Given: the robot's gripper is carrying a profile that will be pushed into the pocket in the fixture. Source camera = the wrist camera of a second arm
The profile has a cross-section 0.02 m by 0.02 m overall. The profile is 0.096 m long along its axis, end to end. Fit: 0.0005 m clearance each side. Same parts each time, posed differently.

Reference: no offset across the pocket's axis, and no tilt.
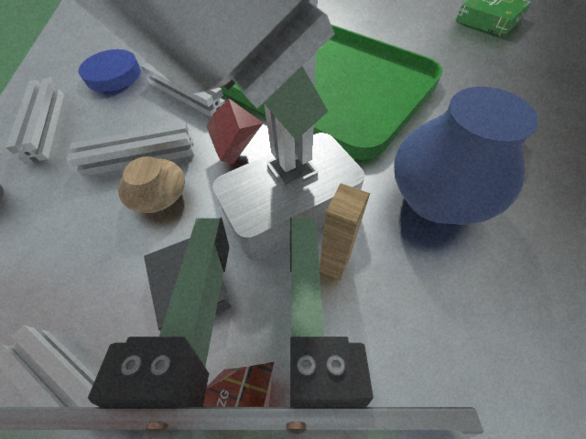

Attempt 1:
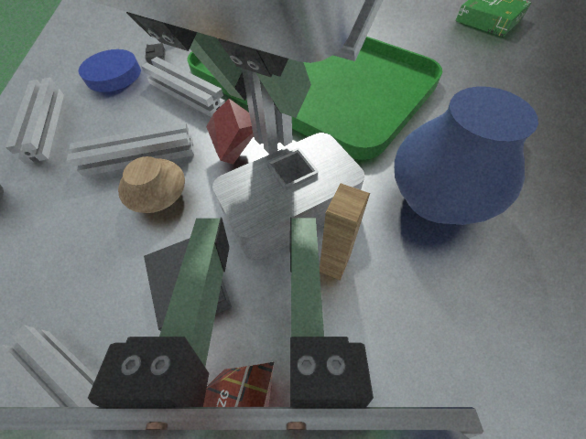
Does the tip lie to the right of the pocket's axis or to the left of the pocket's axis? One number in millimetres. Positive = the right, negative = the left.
-11.5

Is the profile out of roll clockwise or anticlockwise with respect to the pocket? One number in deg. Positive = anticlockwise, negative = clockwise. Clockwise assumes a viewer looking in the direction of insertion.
7

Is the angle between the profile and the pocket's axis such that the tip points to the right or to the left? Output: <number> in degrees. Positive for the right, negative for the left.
0

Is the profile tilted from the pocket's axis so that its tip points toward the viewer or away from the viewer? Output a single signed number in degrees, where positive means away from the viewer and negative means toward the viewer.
0

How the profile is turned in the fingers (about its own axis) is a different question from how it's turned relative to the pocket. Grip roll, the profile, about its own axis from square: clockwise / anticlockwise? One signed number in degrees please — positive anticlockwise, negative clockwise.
-24

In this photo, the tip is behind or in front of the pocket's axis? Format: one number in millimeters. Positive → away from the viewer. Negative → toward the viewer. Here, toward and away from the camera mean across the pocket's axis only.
24.8

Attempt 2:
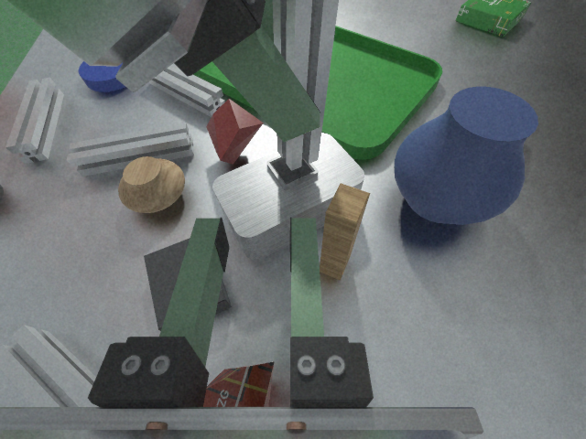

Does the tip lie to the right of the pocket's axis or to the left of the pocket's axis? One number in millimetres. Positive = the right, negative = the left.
4.0

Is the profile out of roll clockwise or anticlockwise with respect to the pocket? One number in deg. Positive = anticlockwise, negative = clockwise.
-1

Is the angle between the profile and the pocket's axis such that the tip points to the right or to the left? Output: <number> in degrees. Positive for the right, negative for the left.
-3

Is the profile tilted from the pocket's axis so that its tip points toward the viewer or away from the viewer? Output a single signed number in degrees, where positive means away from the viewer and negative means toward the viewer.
-2

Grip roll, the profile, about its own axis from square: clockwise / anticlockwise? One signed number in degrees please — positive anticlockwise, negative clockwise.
32

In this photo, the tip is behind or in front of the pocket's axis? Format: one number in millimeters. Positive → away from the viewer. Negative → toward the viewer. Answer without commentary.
2.2
